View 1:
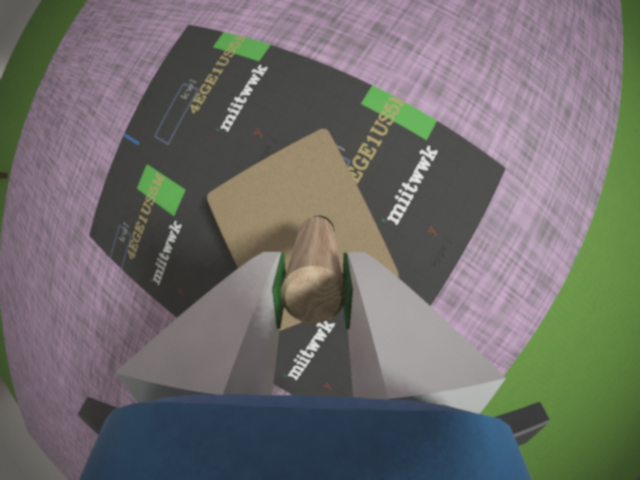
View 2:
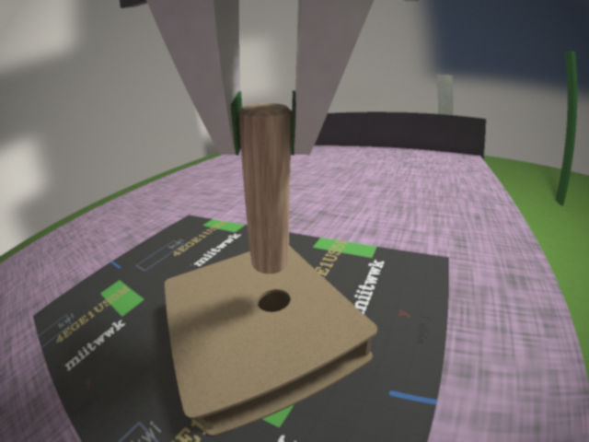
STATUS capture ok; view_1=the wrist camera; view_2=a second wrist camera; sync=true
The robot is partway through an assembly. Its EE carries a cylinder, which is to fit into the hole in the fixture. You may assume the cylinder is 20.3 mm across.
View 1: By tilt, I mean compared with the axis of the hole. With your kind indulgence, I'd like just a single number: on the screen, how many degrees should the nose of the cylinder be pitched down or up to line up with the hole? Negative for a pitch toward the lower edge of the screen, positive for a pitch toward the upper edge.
-10.7°
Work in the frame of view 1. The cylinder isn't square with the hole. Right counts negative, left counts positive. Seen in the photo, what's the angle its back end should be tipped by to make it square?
7.6°
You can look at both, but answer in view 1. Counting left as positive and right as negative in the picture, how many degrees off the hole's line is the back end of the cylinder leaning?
-7.6°
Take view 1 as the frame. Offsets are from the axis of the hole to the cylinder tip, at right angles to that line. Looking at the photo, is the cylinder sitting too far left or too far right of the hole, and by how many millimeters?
Too far right, 2.3 mm
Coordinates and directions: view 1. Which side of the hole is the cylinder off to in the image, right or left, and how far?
Right, 2.3 mm
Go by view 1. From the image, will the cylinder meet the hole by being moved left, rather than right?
Yes
